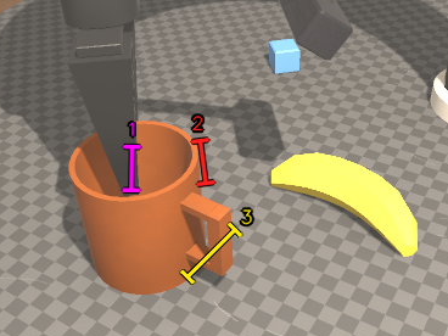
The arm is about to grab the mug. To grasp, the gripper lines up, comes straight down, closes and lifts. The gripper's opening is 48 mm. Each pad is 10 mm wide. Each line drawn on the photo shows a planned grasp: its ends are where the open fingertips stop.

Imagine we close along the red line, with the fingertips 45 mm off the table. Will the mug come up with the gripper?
No.
